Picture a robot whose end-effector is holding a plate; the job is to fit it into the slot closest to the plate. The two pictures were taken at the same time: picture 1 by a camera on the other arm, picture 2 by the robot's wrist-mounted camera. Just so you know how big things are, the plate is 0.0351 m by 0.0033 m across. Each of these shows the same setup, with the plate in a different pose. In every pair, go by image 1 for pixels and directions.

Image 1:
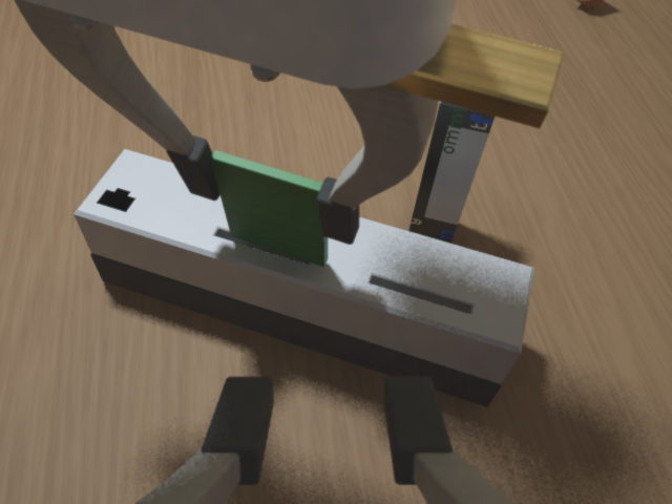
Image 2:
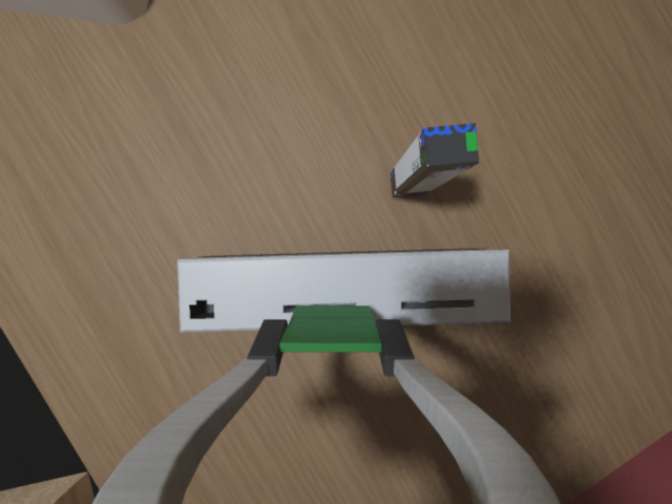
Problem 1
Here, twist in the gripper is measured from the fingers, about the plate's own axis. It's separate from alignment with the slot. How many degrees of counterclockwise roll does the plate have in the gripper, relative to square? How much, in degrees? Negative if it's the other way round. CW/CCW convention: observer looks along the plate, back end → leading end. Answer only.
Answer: 0.0
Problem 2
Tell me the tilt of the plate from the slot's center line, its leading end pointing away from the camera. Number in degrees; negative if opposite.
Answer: 5.7
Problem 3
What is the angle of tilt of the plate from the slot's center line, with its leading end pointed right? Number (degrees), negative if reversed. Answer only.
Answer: 3.2
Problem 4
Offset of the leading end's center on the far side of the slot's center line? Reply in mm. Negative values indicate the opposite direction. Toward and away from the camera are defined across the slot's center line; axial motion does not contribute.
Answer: -2.7
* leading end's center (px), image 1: (279, 248)
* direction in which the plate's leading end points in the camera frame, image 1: [-0.01, 0.50, 0.86]

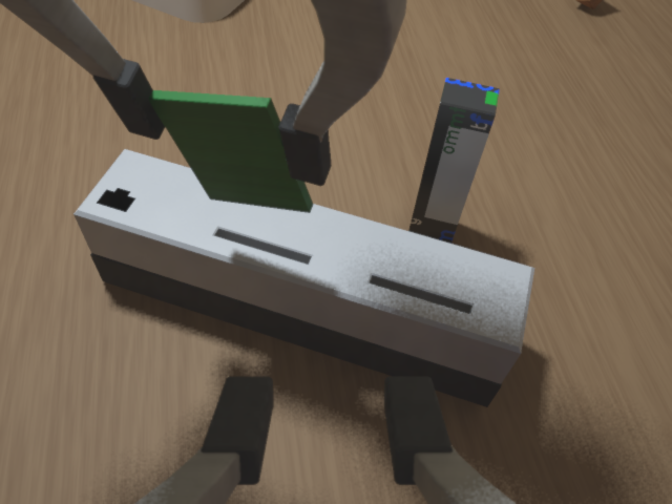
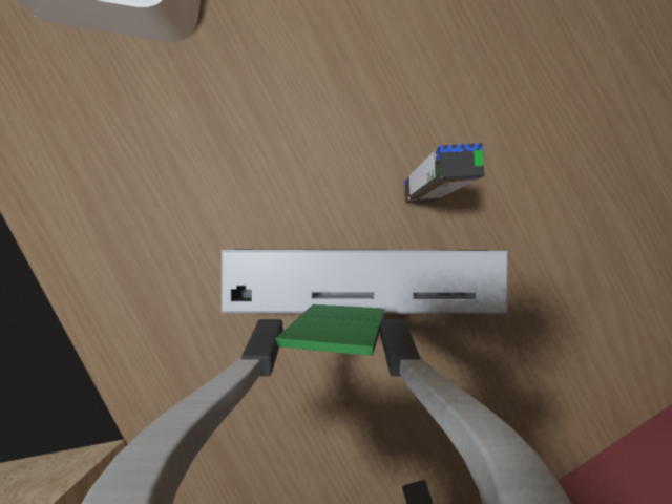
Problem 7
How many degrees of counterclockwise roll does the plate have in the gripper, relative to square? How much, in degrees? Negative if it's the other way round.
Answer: 0.9
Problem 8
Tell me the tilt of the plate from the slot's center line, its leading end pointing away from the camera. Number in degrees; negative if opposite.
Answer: 0.4
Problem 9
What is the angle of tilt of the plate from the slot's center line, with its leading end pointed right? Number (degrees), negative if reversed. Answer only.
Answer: 15.4
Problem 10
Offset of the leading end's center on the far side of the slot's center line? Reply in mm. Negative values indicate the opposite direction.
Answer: -3.1
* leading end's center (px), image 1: (260, 202)
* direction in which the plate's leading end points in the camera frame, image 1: [0.21, 0.55, 0.81]

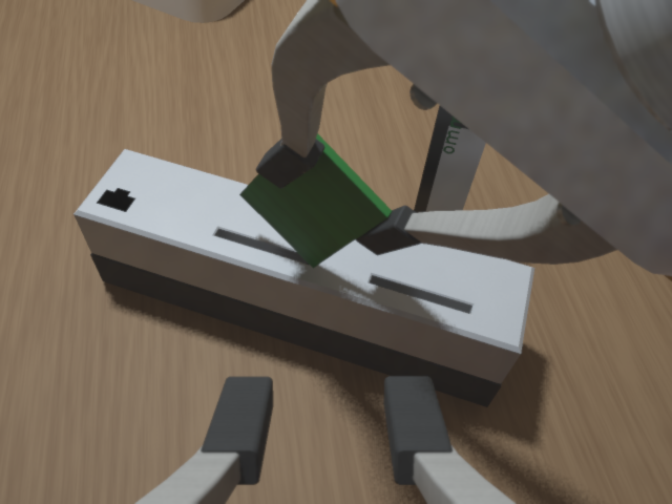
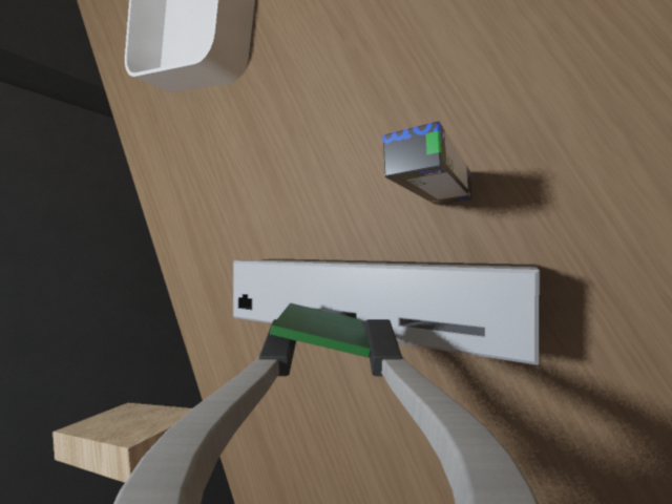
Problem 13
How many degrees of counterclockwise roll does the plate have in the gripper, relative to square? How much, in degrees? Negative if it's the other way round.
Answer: -13.6
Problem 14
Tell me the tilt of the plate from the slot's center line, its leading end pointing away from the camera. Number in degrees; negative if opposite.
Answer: 14.4
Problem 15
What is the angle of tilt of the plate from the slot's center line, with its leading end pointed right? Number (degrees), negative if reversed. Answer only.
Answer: -26.8
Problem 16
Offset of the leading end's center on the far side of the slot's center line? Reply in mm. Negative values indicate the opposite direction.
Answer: -0.8
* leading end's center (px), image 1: (279, 229)
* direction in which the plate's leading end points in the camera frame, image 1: [-0.52, 0.36, 0.78]

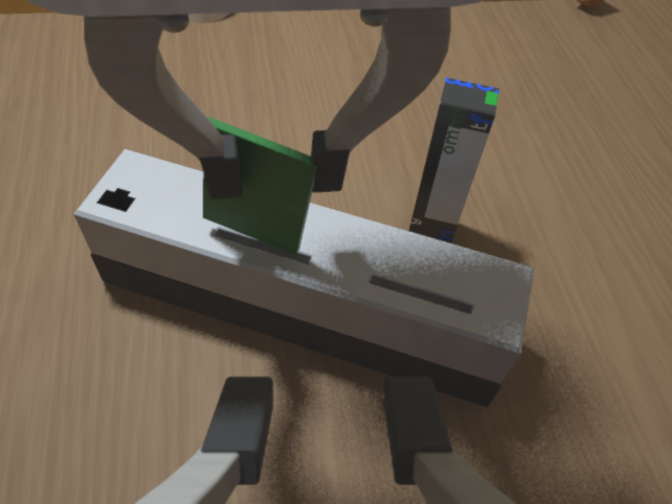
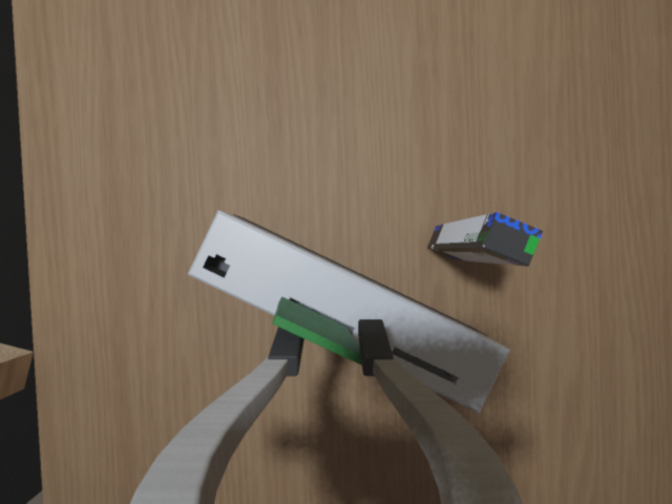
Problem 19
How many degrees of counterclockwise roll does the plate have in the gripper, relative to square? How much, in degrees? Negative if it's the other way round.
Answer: -26.8
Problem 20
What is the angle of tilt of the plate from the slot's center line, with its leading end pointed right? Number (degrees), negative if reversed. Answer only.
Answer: -7.2
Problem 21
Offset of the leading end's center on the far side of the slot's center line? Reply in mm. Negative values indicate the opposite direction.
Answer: 1.8
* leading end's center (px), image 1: (251, 233)
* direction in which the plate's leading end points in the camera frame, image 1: [-0.18, 0.60, 0.78]
